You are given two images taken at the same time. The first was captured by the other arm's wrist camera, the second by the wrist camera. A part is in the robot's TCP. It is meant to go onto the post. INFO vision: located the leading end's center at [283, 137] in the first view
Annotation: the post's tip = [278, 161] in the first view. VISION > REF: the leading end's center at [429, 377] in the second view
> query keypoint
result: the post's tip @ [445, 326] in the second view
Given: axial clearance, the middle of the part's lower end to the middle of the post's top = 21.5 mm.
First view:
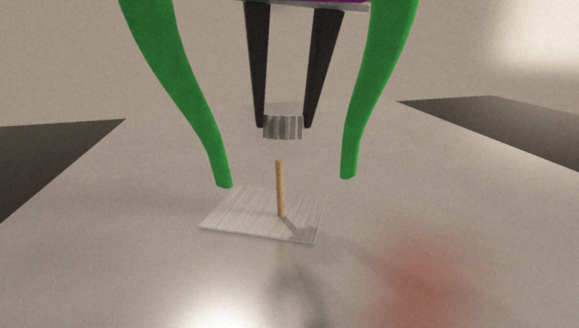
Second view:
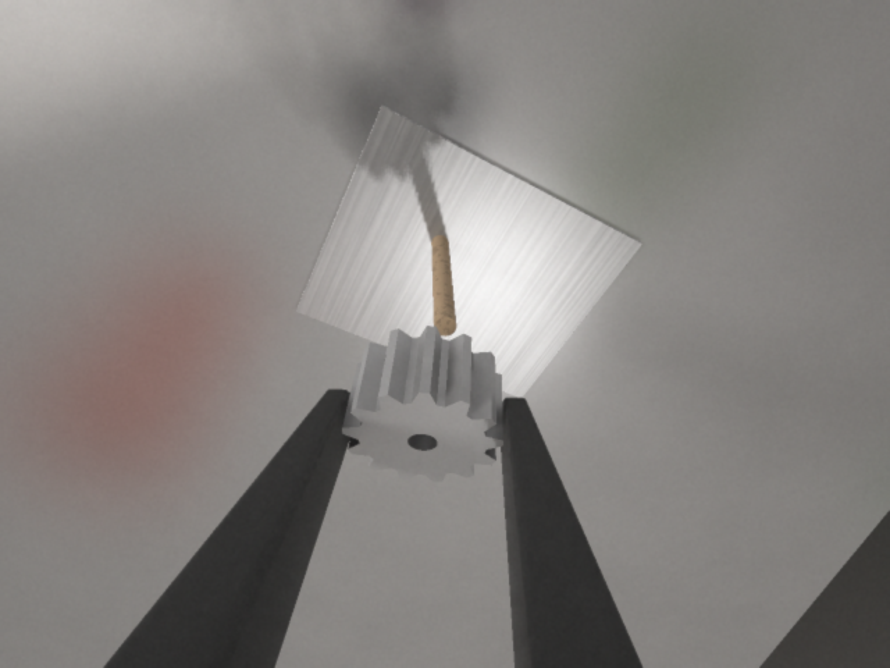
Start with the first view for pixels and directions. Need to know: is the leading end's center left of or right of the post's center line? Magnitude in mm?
5 mm right

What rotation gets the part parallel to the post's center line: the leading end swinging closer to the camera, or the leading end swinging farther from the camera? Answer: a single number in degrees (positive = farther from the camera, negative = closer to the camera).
12

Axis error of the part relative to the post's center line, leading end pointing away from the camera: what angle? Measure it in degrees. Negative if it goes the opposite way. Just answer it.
-12

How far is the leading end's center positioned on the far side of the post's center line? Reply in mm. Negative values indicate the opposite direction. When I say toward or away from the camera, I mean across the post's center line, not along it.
2

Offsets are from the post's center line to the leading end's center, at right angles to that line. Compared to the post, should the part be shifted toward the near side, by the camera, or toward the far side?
Toward the near side, 2 mm.

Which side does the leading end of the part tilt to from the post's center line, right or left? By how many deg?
3 degrees left

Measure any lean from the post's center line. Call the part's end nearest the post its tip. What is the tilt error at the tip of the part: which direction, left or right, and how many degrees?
Left, 3°
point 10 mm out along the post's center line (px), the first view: [278, 150]
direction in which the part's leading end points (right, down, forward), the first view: [-0.02, 0.98, 0.19]
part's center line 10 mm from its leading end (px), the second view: [425, 408]
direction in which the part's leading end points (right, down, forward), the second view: [0.06, -0.71, 0.70]
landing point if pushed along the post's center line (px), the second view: [428, 330]
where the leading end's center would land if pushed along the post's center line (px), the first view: [283, 160]

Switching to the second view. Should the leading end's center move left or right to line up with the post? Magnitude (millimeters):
5 mm right

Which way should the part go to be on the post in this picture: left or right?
right
